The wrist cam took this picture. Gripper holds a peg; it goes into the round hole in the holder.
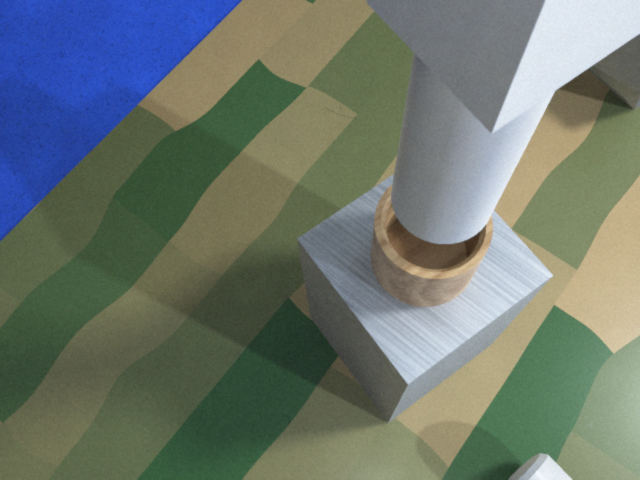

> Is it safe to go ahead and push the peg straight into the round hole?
Yes. It's lined up and straight, so guide it straight in.
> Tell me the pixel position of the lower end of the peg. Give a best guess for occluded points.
[440, 200]
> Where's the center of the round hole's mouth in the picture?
[433, 222]
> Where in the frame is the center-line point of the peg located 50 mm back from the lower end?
[481, 75]
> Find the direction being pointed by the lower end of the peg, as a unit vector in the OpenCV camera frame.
[0.03, 0.38, 0.92]
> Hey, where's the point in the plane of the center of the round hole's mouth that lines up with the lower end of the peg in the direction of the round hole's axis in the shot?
[433, 222]
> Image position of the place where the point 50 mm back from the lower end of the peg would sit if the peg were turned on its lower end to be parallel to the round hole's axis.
[480, 74]
